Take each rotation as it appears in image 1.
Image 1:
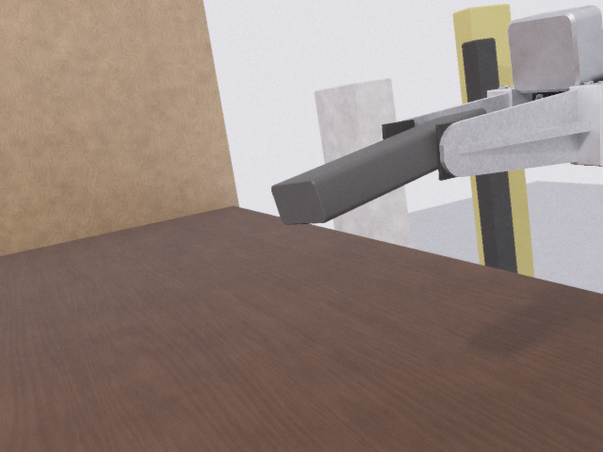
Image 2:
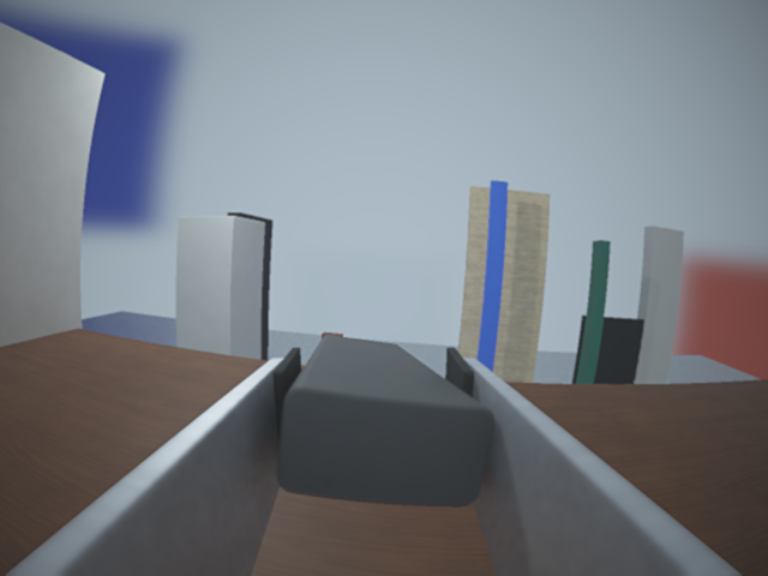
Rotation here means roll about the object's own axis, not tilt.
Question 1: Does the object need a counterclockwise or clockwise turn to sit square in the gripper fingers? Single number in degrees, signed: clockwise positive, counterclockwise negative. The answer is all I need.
8
